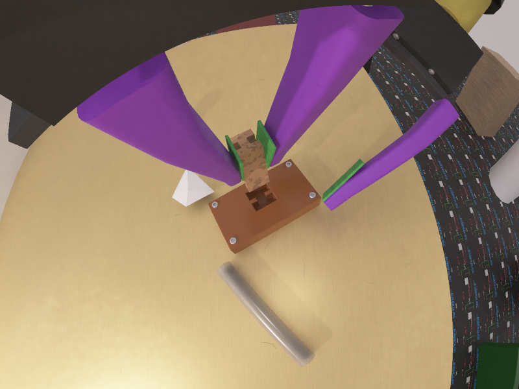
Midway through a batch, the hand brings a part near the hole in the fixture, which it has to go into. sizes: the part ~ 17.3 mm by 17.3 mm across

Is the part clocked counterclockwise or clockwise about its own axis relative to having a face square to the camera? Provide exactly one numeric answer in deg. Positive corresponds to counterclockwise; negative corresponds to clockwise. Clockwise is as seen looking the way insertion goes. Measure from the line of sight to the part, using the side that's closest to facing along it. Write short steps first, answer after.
Across its tip, its midline runs from (244, 183) to (264, 173)
Square to the camera, that would run from (243, 182) to (265, 175)
So it's rolled about 12° counterclockwise
Final answer: 12
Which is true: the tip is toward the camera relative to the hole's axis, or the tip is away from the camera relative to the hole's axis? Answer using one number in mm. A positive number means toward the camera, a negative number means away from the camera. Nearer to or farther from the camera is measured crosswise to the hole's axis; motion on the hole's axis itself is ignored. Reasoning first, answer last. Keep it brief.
Tip at (254, 178), hole at (260, 196)
Gap along the axis ≈ 20.4 mm
Pushed straight in, it lands at (258, 191)
Its miss has a component of 5.4 px away from the camera
Scale that way ≈ 1.03 px/mm
Offset = 5.4 / 1.03 = 5.2 mm
Final answer: -5.2
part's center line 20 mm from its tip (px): (250, 164)
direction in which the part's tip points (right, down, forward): [0.13, 0.45, 0.88]
